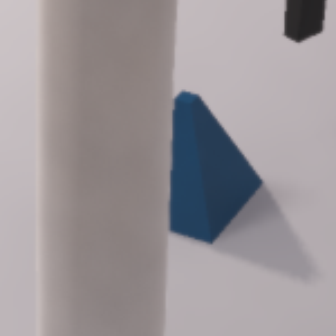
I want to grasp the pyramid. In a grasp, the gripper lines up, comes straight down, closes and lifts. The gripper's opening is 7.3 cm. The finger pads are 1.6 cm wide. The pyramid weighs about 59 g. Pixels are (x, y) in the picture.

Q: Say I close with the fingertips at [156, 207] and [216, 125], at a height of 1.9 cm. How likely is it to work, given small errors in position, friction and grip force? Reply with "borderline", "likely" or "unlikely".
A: likely
